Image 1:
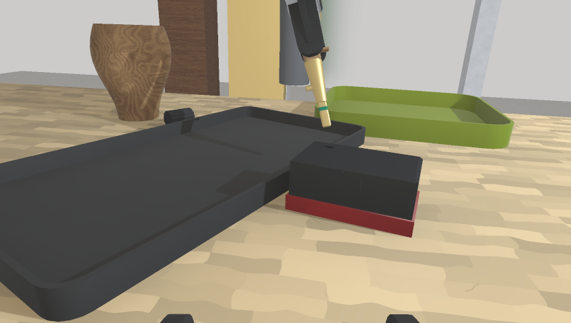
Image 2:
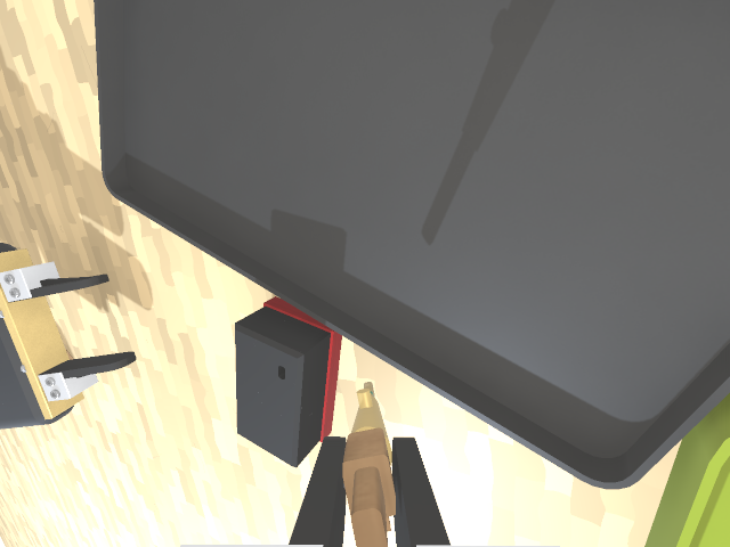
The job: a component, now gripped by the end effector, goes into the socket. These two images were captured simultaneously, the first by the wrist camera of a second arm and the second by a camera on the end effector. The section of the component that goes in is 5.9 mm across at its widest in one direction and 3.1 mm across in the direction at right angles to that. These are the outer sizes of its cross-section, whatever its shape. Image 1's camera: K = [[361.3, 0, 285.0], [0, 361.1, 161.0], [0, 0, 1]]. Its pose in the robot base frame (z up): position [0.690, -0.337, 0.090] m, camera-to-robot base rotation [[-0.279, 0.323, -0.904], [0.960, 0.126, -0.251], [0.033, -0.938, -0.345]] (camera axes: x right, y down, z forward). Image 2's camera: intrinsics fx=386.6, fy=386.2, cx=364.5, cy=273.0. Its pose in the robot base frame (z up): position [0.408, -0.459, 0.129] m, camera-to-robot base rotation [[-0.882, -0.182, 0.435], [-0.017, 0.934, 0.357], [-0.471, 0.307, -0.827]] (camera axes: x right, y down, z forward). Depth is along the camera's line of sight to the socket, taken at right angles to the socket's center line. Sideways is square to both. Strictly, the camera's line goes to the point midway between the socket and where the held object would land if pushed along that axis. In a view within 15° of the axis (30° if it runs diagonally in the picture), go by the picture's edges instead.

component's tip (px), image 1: [327, 126]
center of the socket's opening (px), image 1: [328, 146]
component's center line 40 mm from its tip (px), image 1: [315, 71]
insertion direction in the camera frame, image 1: [-0.03, 0.94, 0.35]
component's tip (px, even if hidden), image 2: [369, 389]
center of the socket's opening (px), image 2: [281, 372]
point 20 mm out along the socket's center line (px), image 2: [245, 401]
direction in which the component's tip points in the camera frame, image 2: [0.01, -0.01, 1.00]
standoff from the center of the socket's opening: 1 mm
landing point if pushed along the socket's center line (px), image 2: [370, 387]
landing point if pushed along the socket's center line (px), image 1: [326, 128]
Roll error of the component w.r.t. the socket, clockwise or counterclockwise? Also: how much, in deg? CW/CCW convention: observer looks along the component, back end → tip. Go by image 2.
Hard to tell from this view: somewhere between 5° counterclockwise and 33° counterclockwise. A closer look or another angle would help.
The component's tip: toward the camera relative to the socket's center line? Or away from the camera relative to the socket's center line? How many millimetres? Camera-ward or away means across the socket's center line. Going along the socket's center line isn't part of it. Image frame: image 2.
toward, 31 mm
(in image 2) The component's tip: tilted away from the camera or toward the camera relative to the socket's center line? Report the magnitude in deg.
away, 33°
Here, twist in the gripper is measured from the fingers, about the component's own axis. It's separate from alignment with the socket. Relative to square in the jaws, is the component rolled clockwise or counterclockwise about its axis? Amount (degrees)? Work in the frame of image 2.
Can't tell exactly from this view: probably between 1° clockwise and 27° counterclockwise. I'd look again from closer, or from another side.
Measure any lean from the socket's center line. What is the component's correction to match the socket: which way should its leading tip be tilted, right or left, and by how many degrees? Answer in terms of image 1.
Left, 16 degrees
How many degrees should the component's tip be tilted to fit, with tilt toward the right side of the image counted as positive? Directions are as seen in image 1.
-16°
